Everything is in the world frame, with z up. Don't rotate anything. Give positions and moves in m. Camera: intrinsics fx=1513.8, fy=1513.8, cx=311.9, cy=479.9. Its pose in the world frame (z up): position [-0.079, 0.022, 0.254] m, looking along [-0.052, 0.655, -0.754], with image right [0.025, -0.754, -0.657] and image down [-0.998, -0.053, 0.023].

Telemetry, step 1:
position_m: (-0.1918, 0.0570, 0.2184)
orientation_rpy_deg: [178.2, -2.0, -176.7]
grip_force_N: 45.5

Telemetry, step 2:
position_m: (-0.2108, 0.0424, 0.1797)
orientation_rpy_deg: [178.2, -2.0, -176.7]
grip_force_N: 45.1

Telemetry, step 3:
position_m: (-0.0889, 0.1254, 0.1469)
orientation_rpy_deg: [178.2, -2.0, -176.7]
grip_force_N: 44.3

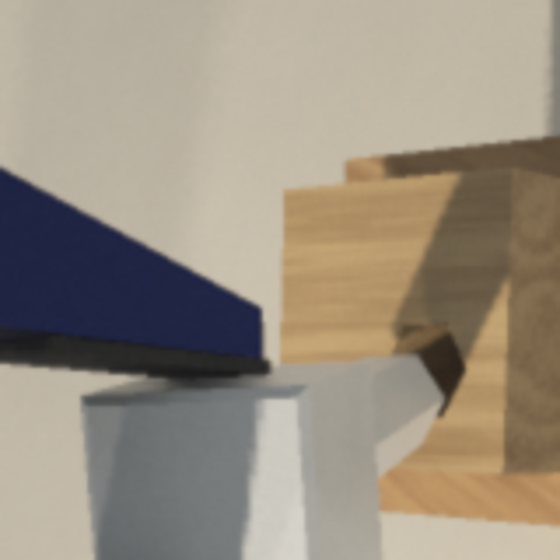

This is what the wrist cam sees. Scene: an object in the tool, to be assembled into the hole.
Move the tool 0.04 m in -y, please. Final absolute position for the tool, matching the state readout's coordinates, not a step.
(-0.0889, 0.0854, 0.1469)
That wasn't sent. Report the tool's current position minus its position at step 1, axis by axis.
(0.1029, 0.0684, -0.0715)
